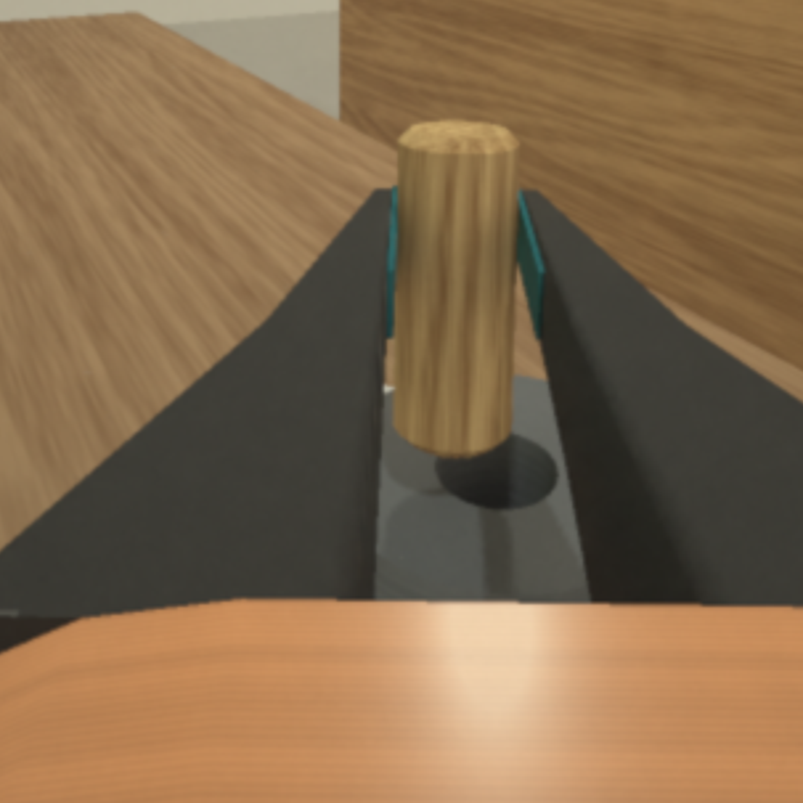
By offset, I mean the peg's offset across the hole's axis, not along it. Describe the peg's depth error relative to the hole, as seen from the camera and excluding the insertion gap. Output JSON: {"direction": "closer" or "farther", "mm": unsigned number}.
{"direction": "closer", "mm": 7}
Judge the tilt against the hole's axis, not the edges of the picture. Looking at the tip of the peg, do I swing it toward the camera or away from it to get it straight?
Away
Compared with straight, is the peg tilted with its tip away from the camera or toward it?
It's tilted with its tip toward the camera.
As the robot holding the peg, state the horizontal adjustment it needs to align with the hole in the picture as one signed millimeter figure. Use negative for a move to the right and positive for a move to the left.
-8 mm
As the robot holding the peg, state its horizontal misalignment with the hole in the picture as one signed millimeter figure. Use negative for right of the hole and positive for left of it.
+8 mm
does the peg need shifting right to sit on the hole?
yes
